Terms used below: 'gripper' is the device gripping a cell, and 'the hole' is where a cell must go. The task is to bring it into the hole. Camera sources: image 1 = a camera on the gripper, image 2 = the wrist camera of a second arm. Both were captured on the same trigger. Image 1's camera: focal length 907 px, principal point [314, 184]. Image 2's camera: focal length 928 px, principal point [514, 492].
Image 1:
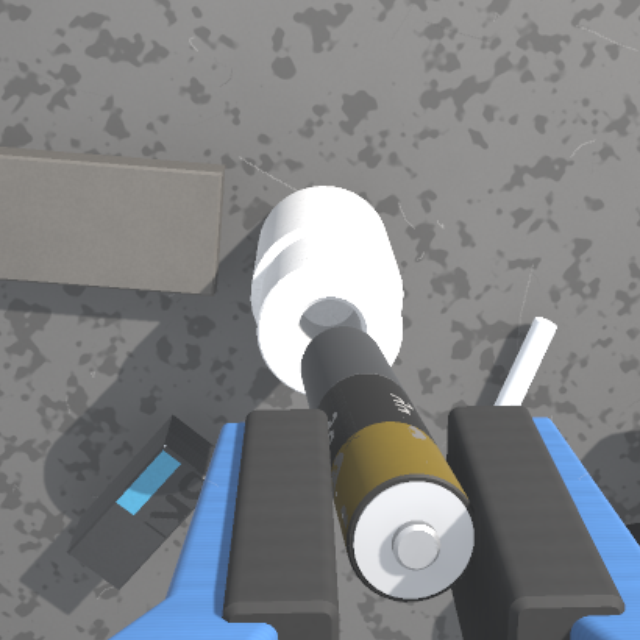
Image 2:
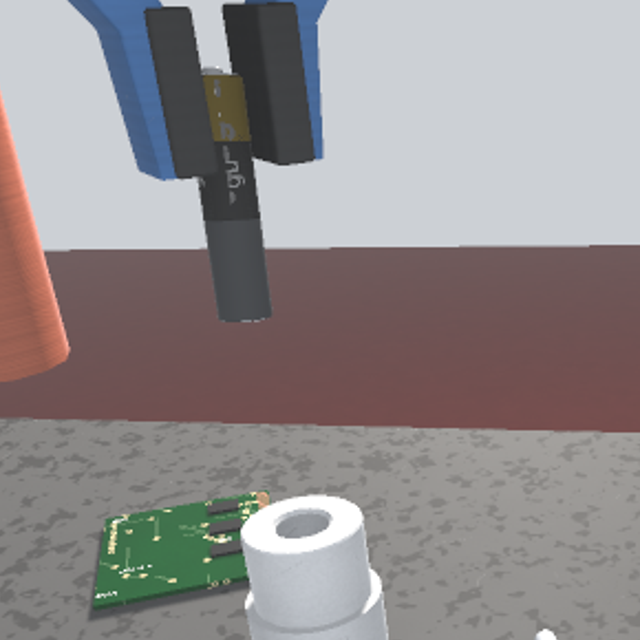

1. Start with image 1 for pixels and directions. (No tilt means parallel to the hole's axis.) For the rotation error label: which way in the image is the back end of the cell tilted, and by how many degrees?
Right, 5°
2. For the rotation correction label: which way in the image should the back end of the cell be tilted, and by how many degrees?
Left, 5°
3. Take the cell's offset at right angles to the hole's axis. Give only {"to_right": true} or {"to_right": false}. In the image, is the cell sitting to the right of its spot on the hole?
{"to_right": true}
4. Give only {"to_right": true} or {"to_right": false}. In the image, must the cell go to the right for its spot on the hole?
{"to_right": false}
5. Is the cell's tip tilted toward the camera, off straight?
No.
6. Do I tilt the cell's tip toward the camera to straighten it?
Yes.
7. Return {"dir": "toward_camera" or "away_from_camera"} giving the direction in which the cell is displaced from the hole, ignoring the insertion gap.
{"dir": "toward_camera"}
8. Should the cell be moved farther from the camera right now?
Yes
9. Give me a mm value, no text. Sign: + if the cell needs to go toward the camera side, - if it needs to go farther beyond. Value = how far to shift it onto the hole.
-12.0
